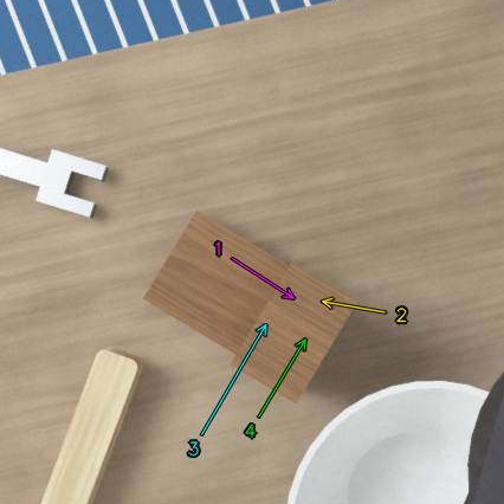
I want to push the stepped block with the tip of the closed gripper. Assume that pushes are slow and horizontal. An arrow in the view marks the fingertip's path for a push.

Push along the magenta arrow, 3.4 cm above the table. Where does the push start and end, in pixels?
From [232, 258] to [293, 298]

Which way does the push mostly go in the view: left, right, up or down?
right

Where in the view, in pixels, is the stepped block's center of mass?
[269, 315]

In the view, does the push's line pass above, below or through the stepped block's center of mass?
Above it

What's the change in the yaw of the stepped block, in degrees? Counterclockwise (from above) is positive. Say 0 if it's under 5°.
-10
